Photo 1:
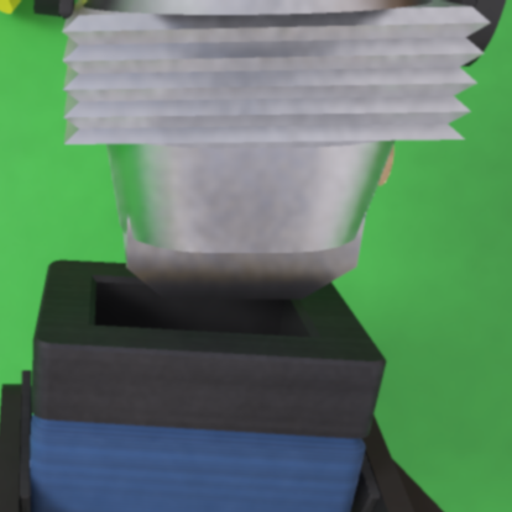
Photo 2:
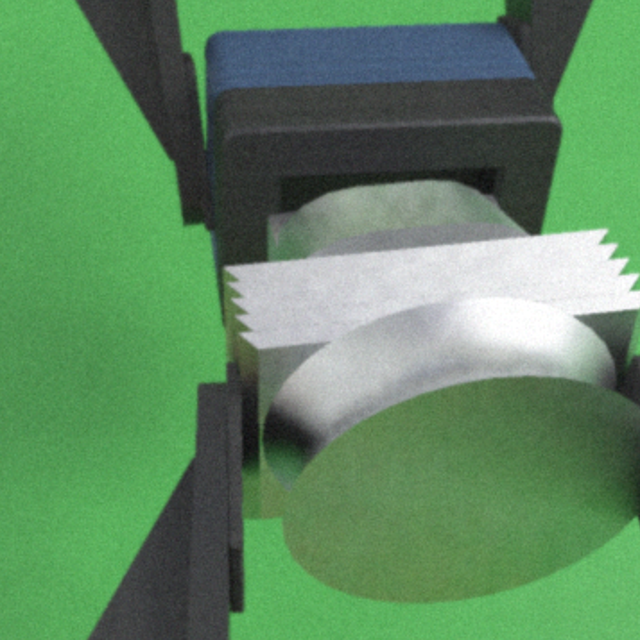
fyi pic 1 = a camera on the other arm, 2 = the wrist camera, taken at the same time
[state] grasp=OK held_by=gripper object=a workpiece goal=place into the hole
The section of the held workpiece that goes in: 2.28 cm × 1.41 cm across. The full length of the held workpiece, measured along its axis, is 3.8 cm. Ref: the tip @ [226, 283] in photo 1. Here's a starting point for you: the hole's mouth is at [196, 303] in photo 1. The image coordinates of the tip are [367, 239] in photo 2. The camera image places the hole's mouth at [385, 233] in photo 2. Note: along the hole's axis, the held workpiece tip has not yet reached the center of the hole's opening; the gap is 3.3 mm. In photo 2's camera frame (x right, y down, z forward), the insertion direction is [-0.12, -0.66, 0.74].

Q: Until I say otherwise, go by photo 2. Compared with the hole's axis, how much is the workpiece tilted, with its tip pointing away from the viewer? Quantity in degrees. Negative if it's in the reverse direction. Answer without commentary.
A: 1

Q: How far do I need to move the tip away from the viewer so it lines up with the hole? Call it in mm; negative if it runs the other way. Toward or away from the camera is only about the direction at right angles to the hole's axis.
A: 2.5

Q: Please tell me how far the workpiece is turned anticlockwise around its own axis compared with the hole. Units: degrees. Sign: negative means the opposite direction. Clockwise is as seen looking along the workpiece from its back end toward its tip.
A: 1
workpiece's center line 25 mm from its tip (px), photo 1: [248, 42]
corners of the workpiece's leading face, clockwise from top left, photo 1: [158, 268], [284, 268], [301, 299], [164, 299]
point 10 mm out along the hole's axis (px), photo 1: [207, 218]
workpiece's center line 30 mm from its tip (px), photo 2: [446, 429]
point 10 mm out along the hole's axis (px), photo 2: [403, 289]
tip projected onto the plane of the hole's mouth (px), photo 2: [361, 221]
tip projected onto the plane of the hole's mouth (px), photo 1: [222, 310]

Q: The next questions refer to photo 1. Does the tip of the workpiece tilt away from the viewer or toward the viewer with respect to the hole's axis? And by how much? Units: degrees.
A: away, 2°

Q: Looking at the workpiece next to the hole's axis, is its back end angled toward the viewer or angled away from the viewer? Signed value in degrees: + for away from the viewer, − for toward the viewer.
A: -2
